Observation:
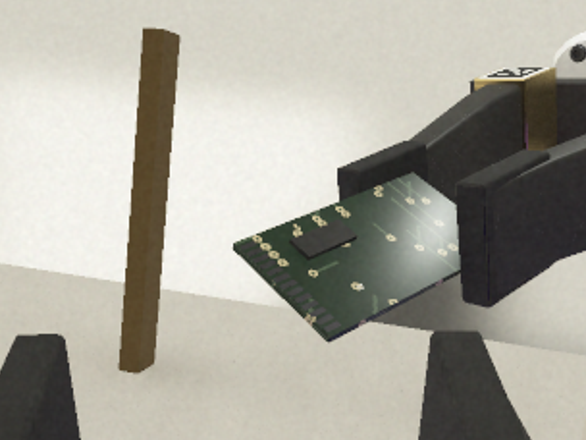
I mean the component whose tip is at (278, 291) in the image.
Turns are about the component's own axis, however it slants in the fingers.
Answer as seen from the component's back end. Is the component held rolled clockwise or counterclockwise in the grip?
counterclockwise
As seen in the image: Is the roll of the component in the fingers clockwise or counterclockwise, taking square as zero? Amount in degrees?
28.3° clockwise
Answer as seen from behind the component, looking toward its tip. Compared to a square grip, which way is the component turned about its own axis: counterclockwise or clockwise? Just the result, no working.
counterclockwise
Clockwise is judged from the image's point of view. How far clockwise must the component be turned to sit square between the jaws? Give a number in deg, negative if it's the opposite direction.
-28.3
